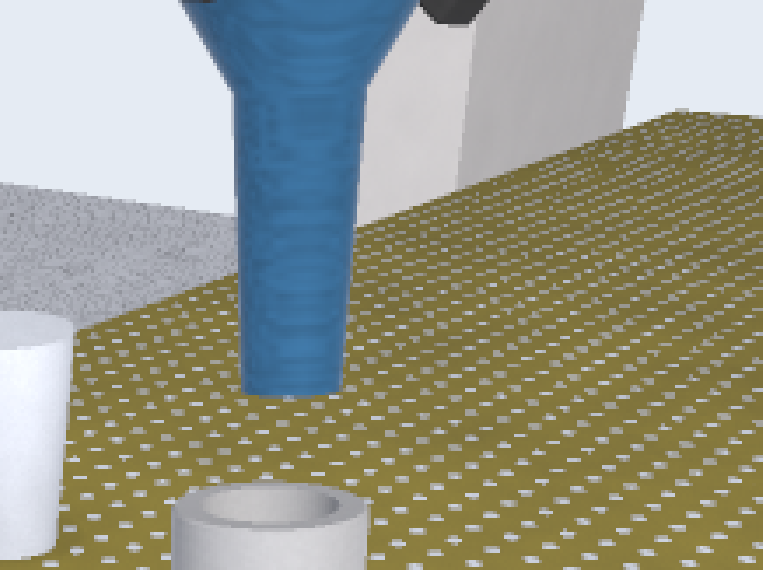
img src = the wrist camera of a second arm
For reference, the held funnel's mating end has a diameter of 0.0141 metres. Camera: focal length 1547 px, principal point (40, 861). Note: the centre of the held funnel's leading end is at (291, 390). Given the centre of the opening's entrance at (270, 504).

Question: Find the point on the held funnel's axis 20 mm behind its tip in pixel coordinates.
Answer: (296, 198)
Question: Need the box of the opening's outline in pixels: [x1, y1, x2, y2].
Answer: [200, 487, 340, 522]
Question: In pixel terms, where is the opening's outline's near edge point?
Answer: (269, 522)
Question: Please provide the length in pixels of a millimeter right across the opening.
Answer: 8.7
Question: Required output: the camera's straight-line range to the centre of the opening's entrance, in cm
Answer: 18.5 cm
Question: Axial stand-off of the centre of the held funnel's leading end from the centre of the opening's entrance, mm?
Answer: 12.3 mm
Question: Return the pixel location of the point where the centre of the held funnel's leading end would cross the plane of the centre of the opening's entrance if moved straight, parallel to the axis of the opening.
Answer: (286, 497)
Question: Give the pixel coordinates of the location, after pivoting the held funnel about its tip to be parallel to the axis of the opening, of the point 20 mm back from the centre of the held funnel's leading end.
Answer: (299, 198)
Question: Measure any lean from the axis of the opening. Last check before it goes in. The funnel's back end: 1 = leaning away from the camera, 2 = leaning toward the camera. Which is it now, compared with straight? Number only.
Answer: 1
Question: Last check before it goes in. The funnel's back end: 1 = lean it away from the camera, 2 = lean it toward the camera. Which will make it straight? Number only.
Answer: 2
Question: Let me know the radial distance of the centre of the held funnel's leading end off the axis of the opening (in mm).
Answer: 3.5
